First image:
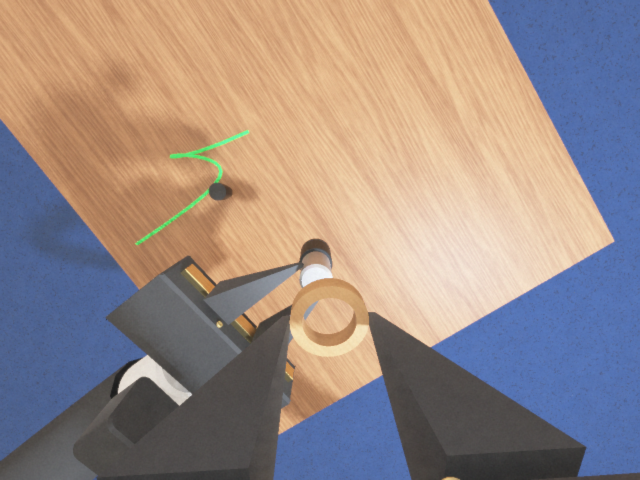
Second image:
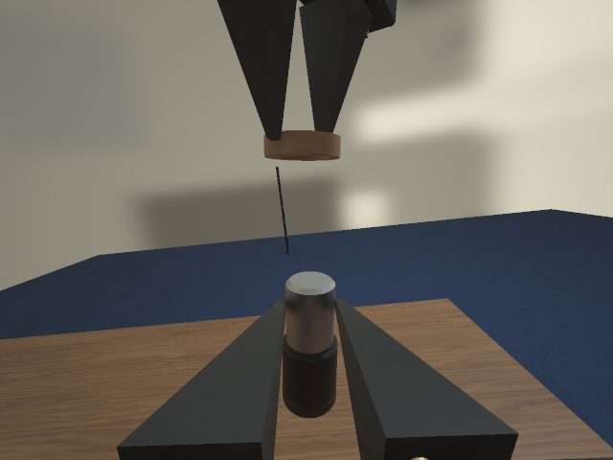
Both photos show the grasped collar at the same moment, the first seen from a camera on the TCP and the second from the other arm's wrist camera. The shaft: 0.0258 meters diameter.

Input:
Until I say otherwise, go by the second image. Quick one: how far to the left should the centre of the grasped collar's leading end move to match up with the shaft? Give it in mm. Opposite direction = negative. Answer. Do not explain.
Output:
-4.5
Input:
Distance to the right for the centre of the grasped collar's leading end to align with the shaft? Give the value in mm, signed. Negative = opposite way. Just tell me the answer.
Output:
+4.5
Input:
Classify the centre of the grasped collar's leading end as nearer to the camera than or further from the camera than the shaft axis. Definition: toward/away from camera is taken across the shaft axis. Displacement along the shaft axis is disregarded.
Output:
Further
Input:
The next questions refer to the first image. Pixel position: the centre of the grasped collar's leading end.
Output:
(328, 311)
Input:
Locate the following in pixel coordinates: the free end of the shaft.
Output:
(315, 280)
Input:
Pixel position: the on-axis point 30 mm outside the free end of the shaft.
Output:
(316, 300)
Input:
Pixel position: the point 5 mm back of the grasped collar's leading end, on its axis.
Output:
(329, 317)
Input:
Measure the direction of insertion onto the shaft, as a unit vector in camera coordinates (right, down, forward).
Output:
[-0.04, -0.25, 0.97]
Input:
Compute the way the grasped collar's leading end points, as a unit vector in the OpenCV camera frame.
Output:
[-0.05, -0.25, 0.97]
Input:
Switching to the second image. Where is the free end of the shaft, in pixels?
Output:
(310, 279)
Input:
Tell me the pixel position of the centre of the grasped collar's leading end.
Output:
(302, 158)
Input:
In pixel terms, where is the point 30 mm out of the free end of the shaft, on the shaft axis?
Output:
(311, 222)
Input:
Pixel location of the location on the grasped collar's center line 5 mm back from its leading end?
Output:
(302, 147)
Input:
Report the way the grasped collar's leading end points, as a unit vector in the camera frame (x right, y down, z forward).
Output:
[-0.01, 0.98, 0.20]
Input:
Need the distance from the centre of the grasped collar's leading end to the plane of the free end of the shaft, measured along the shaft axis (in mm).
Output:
61.1
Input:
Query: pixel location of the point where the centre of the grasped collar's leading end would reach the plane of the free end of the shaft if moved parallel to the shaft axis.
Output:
(302, 271)
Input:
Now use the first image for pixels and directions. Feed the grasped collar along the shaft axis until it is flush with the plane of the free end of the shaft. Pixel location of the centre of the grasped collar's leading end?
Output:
(324, 268)
